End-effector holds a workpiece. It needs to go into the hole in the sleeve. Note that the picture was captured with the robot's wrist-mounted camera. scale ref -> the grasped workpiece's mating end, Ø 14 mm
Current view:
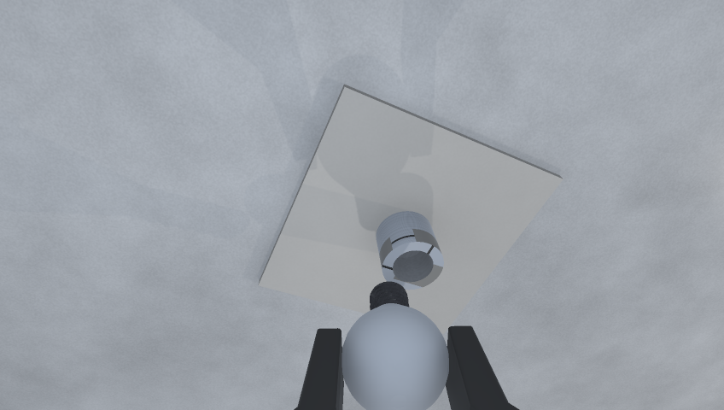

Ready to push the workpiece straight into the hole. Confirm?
No. Swing the workpiece's tail end 2.5 degrees right and 11.1 degrees away from the camera, pivoting on its leading end. Move the workpiece 11.1 mm right and 8.7 mm towards the camera. Then push it straight in.
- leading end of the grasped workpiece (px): [388, 296]
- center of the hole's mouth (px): [413, 266]
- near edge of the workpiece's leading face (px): [384, 281]
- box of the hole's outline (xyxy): [392, 250, 433, 282]
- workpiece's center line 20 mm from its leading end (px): [392, 332]
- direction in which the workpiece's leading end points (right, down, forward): [0.00, -0.38, 0.93]
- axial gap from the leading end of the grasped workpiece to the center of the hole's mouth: 3.1 mm
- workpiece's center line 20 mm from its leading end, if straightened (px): [397, 340]
